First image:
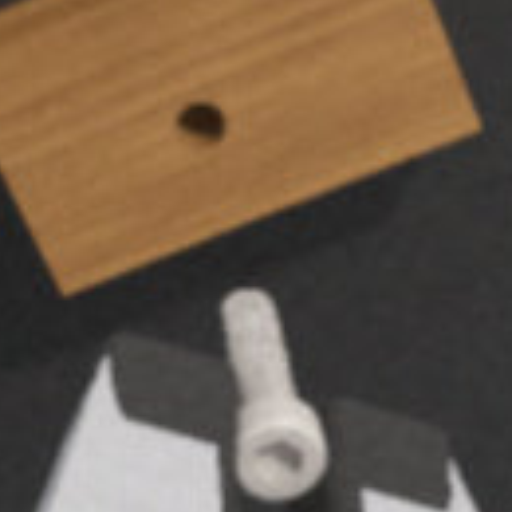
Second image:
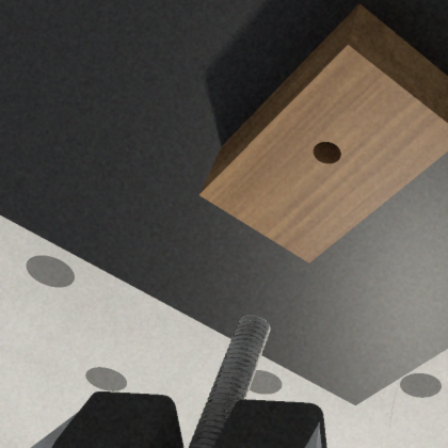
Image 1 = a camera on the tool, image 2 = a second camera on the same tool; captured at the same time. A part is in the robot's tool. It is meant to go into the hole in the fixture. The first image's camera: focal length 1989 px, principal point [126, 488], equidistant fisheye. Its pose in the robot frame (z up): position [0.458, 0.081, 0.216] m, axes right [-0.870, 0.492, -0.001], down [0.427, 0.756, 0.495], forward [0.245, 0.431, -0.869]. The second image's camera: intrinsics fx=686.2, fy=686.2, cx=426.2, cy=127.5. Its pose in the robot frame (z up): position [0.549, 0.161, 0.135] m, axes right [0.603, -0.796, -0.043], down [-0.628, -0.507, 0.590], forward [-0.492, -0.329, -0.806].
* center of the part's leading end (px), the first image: [247, 313]
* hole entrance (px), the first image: [201, 125]
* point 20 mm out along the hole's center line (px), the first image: [209, 207]
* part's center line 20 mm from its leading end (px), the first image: [276, 453]
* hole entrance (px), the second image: [327, 152]
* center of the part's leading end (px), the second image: [254, 324]
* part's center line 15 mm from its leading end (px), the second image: [210, 441]
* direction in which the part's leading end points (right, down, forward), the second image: [0.10, -0.57, 0.82]
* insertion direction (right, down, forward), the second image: [0.04, -0.59, 0.81]
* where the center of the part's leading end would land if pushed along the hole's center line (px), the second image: [308, 146]
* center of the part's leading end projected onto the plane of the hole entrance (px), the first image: [226, 150]
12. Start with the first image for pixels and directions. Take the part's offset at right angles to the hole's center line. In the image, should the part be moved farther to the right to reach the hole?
No
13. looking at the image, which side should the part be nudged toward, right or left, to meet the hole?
left
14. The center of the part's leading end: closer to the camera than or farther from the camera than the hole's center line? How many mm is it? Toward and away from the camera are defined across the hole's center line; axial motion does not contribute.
farther, 2.6 mm
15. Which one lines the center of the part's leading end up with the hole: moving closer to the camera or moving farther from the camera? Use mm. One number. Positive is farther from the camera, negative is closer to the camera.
-2.6
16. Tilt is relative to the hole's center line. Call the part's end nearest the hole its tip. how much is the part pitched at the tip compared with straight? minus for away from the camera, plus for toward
+3°
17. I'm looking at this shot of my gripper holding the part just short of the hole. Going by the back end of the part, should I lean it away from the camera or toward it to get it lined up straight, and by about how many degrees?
Toward the camera, 3°
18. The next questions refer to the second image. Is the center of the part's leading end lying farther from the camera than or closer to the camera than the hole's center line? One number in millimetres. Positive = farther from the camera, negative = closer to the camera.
-0.3
